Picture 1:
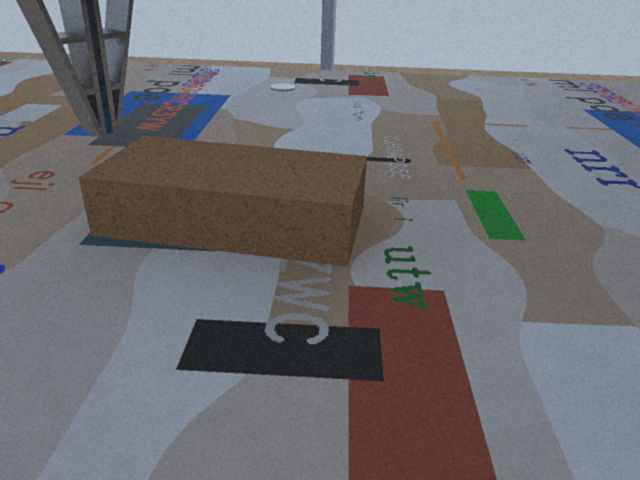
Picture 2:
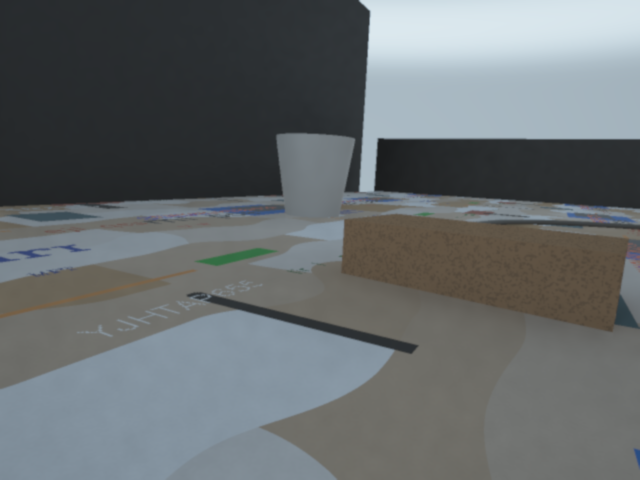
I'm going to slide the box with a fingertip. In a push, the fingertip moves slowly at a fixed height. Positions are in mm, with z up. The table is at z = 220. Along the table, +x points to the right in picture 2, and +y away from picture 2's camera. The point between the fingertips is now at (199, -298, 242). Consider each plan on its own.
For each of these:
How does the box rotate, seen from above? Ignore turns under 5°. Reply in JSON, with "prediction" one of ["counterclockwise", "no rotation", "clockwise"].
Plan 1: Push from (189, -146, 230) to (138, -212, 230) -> {"prediction": "counterclockwise"}
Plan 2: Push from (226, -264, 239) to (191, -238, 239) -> {"prediction": "no rotation"}
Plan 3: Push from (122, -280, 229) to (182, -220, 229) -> {"prediction": "counterclockwise"}
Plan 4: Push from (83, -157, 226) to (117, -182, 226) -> {"prediction": "no rotation"}
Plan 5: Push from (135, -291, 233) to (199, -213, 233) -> {"prediction": "counterclockwise"}
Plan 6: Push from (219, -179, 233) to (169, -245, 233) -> {"prediction": "clockwise"}
